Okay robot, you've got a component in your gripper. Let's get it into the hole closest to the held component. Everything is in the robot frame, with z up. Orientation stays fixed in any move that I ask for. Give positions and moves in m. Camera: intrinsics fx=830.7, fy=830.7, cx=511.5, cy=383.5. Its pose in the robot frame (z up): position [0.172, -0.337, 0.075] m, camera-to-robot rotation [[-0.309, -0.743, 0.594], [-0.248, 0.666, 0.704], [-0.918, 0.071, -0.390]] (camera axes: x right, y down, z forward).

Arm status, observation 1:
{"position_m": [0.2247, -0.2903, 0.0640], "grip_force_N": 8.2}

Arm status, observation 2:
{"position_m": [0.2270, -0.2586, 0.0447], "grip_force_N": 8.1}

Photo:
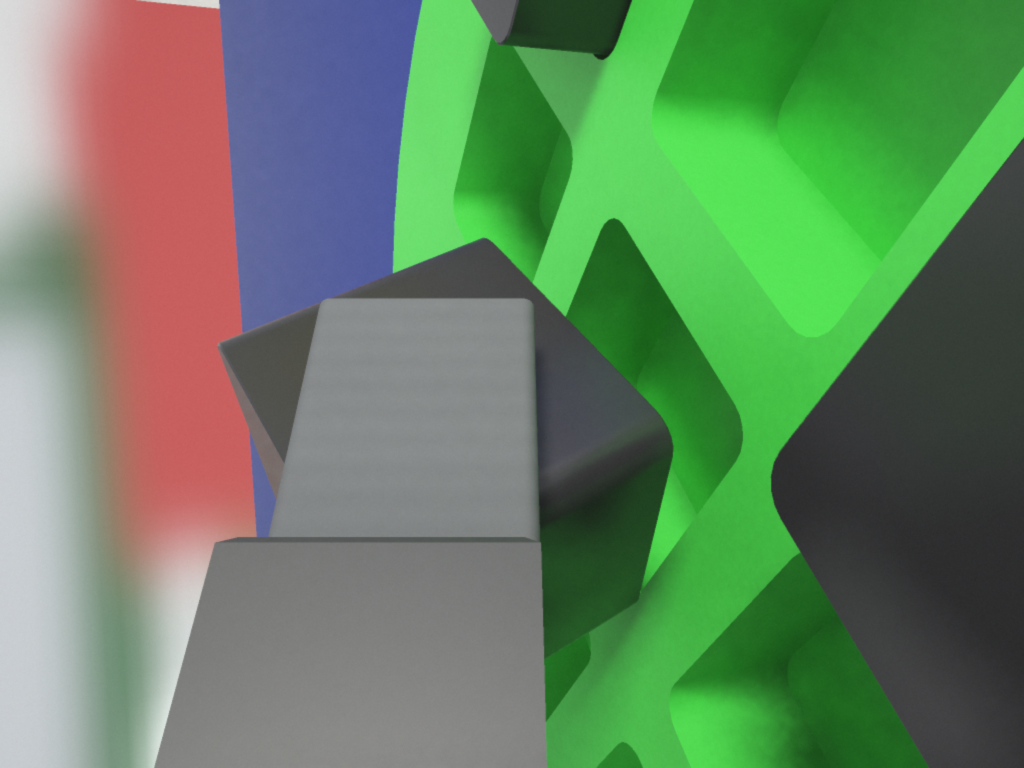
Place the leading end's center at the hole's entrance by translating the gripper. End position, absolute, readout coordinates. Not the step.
[0.2296, -0.2565, 0.0344]
